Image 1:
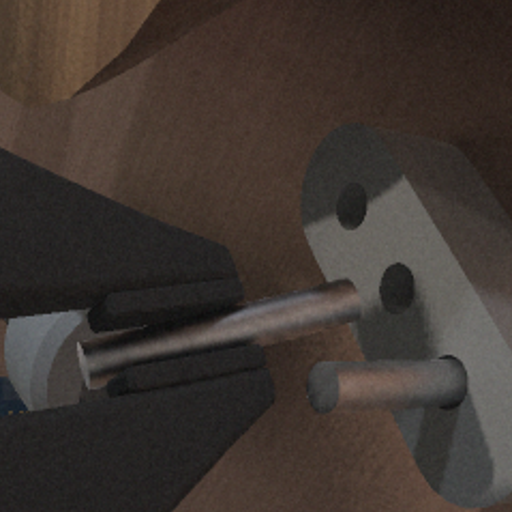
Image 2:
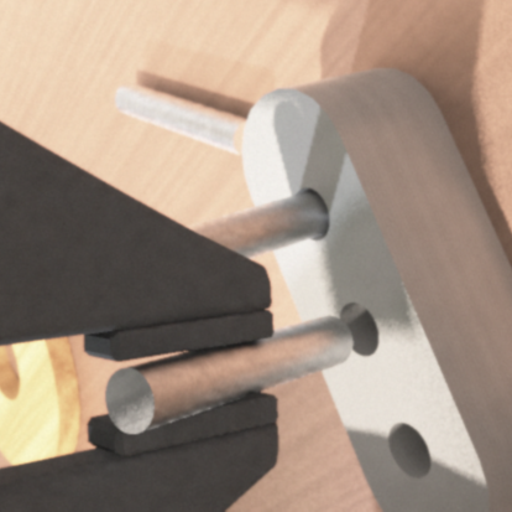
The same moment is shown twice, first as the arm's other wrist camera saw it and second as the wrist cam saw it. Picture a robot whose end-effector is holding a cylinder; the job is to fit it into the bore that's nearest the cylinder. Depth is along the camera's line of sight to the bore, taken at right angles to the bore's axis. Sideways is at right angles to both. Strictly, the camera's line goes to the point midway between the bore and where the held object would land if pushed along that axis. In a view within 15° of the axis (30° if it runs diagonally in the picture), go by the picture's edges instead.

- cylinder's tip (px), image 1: [349, 299]
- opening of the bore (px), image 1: [396, 288]
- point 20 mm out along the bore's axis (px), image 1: [231, 278]
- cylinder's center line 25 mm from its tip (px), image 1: [105, 361]
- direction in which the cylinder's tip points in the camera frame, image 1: [0.92, -0.17, 0.35]
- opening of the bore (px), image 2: [359, 329]
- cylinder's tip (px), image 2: [331, 340]
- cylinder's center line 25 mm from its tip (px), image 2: [149, 394]
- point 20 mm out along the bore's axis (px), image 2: [185, 402]
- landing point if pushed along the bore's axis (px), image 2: [370, 323]
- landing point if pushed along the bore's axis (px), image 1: [386, 301]
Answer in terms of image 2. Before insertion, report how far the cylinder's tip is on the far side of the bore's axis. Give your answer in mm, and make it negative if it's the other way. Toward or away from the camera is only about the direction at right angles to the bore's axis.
-1.9
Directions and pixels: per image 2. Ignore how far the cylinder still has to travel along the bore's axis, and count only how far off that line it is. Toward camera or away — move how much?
1.9 mm away from the camera.
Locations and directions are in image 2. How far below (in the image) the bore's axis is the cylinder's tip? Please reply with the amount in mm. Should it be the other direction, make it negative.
-0.1
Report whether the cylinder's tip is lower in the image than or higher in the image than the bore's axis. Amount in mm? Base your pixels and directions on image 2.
higher, 0.1 mm
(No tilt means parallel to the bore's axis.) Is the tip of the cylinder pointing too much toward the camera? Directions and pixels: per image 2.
No
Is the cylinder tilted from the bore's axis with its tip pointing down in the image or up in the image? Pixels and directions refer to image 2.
down
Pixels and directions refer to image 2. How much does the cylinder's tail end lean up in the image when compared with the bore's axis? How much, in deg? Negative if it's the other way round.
+3
